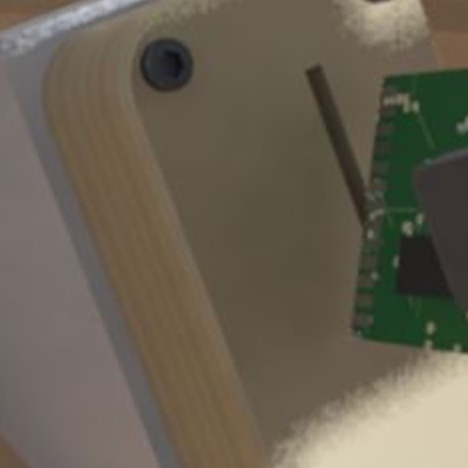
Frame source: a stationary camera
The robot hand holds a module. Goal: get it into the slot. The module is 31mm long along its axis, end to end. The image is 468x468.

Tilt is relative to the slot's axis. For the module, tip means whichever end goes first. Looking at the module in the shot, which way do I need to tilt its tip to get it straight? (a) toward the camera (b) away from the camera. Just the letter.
a
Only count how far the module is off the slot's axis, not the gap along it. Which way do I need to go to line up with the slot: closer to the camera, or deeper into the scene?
Deeper into the scene.
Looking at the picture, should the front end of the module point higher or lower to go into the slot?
lower
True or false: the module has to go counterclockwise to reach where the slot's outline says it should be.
True.
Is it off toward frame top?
No
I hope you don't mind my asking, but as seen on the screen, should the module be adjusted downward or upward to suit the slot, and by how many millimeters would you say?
Upward, 1.9 mm
